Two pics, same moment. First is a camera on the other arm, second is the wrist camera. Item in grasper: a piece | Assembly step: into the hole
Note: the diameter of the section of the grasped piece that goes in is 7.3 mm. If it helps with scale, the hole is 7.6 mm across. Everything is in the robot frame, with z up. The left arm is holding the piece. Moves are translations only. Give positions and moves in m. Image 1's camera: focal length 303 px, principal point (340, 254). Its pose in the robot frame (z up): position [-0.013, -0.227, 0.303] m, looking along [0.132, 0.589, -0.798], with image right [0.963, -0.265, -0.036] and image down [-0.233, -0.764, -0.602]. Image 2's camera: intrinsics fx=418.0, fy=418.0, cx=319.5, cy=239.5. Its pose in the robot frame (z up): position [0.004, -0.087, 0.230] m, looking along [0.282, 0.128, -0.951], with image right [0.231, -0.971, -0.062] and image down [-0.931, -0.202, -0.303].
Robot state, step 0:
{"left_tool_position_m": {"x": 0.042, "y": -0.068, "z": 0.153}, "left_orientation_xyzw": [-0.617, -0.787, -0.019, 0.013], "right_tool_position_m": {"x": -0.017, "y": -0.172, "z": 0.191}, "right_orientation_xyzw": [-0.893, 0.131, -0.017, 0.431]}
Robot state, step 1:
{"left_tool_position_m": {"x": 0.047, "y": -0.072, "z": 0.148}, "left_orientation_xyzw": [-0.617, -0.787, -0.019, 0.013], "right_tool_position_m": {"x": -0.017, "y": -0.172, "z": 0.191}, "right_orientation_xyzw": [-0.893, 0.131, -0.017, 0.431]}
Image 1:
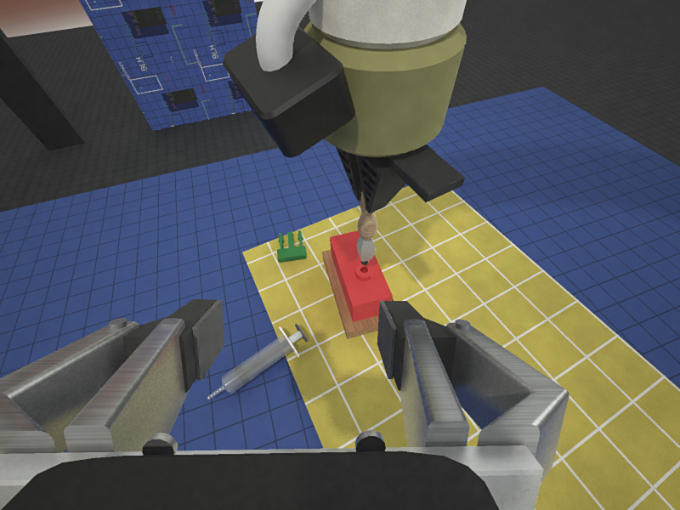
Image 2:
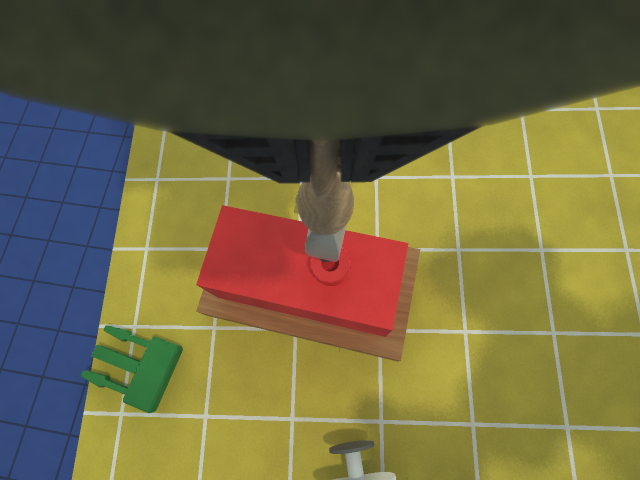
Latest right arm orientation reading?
[-0.893, 0.131, -0.017, 0.431]
